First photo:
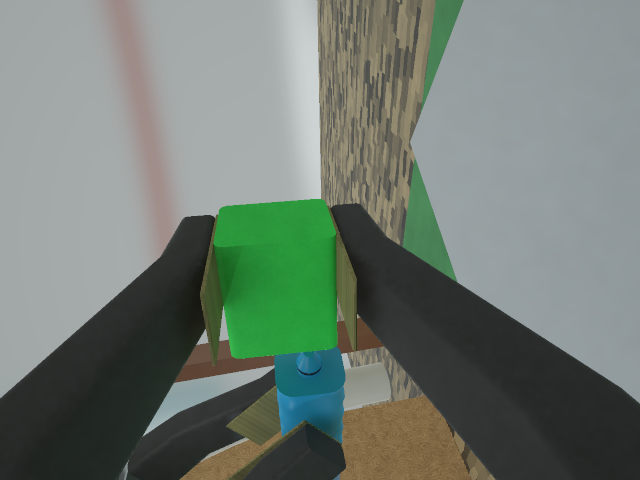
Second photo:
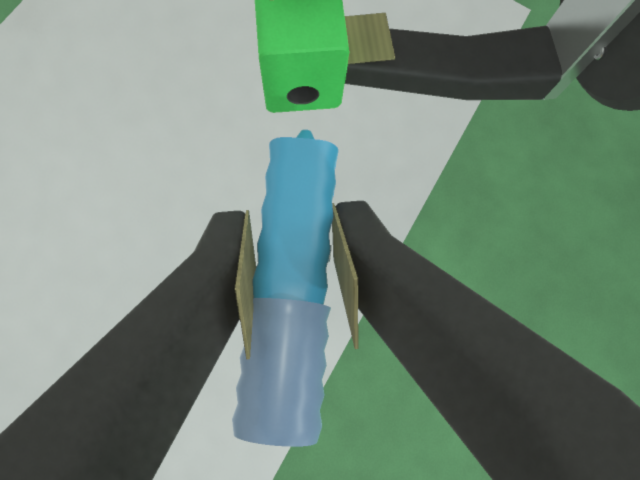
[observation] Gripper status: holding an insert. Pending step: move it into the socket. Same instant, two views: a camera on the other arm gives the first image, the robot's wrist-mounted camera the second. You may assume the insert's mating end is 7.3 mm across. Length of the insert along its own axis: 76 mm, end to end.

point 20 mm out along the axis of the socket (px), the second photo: (309, 163)
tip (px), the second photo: (306, 132)
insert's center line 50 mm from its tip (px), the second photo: (287, 319)
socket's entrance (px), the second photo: (303, 95)
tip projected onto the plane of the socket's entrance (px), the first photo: (307, 323)
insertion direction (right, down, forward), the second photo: [-0.09, -0.96, 0.26]

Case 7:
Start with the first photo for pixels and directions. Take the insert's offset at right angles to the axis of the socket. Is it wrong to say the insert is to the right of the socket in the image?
No
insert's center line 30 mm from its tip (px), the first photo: (310, 410)

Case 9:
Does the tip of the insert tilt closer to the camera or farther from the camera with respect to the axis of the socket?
closer

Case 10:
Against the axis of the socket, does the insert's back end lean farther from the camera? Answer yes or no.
yes
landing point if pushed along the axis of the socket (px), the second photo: (302, 98)
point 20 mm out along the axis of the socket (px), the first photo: (305, 379)
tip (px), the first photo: (308, 352)
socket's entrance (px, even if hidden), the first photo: (301, 324)
